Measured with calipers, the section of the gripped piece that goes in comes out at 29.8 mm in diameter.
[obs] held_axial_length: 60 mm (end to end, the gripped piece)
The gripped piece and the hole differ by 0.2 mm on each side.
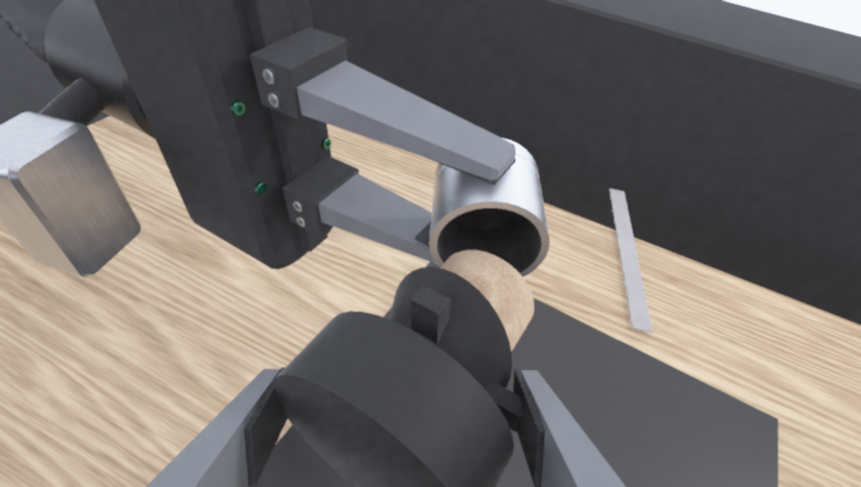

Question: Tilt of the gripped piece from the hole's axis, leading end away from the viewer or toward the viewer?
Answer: Away
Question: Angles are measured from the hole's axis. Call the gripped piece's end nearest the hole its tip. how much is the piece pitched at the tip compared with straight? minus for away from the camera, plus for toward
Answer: -4°
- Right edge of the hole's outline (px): (541, 244)
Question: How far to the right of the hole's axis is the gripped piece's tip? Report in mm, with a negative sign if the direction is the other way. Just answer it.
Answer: -0.4
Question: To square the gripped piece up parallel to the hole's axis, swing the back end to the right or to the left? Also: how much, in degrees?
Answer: Right, 29°
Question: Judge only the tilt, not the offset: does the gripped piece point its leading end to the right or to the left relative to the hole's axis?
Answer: Right
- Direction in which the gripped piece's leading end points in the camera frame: [0.54, -0.59, 0.60]
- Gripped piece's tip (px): (489, 288)
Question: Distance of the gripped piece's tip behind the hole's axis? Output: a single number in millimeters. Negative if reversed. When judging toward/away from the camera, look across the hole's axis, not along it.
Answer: 10.2
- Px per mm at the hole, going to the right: 3.5
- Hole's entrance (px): (488, 246)
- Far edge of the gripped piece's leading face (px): (488, 318)
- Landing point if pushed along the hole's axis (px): (488, 270)
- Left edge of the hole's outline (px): (437, 248)
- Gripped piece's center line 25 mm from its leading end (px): (445, 349)
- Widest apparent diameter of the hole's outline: 104 px
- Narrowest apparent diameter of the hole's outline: 72 px
